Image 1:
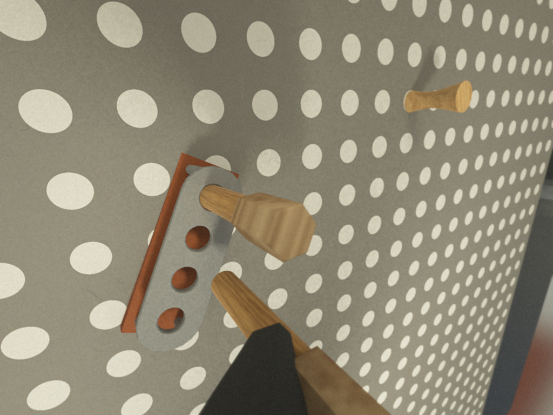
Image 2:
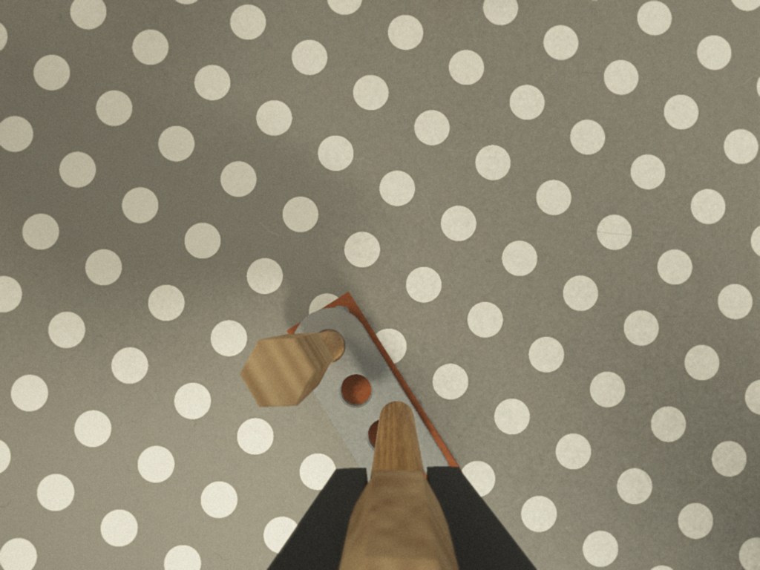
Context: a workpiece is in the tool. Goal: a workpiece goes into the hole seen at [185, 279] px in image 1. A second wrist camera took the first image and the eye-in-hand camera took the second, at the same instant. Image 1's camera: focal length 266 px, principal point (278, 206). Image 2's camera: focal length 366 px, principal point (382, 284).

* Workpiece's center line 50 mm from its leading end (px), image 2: (397, 482)
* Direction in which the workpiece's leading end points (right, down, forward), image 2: [0.04, 0.08, 1.00]

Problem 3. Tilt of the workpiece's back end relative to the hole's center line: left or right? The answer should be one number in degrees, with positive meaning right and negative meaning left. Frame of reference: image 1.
-1
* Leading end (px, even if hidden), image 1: (223, 282)
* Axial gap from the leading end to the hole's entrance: 17.7 mm

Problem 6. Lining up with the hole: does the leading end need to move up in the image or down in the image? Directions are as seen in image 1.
Down

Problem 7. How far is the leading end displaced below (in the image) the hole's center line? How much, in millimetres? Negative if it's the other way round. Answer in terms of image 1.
-2.9
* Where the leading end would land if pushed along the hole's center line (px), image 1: (210, 268)
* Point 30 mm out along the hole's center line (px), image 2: (381, 466)
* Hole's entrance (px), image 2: (383, 435)
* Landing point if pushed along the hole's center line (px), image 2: (396, 405)
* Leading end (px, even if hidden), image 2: (396, 417)

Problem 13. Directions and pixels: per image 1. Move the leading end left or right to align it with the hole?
Left

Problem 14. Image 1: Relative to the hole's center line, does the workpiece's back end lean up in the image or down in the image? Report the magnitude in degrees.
0°
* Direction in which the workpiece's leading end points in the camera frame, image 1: [-0.52, -0.17, 0.84]
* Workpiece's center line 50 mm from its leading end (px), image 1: (281, 349)
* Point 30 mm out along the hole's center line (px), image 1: (204, 309)
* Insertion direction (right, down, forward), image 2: [0.02, 0.08, 1.00]

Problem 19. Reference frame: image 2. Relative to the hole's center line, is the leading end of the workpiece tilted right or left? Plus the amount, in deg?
Right, 1°

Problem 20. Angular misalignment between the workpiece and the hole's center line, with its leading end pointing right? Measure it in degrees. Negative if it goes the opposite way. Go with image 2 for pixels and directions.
1
